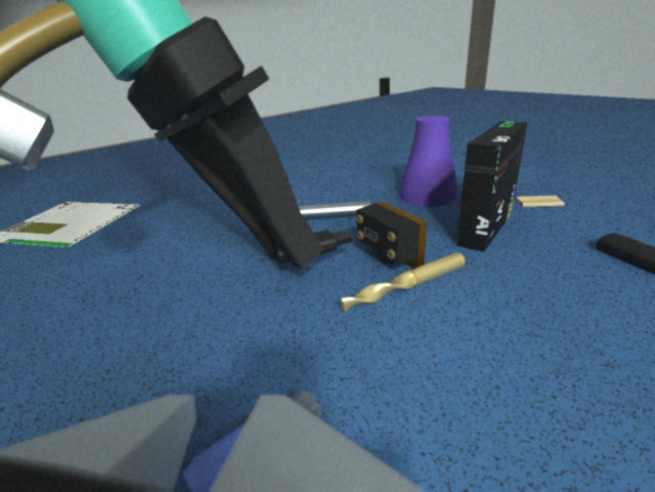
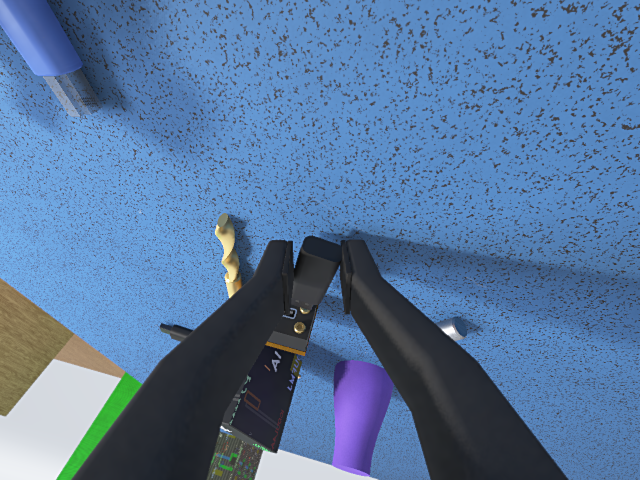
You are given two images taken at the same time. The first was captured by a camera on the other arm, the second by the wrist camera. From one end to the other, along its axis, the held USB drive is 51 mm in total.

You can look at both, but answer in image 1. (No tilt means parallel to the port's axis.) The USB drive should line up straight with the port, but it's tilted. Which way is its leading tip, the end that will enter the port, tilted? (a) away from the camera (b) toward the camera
b

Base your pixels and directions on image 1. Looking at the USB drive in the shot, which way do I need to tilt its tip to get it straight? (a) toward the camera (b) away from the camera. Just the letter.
b

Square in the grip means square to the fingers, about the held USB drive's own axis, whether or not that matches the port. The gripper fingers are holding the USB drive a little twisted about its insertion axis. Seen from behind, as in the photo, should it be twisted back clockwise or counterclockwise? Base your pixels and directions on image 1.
Counterclockwise

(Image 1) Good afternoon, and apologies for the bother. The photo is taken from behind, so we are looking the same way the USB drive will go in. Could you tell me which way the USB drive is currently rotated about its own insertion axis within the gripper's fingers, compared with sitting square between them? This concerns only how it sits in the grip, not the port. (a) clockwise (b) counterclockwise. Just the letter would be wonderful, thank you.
a

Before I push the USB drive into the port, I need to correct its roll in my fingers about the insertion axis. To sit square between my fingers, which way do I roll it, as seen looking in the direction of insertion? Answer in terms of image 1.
Counterclockwise

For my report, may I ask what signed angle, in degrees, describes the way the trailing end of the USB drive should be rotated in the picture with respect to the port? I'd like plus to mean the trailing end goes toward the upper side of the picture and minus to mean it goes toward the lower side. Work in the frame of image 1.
-4°

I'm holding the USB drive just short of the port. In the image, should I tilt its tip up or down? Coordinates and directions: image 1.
Up

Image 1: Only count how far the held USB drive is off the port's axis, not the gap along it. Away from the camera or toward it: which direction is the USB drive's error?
Away from the camera.

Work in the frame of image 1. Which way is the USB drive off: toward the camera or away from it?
Away from the camera, 8 mm.

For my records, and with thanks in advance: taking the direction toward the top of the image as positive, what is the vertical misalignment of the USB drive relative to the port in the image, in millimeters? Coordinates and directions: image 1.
+4 mm

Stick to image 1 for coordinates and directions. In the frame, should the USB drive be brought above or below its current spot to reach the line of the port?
Below
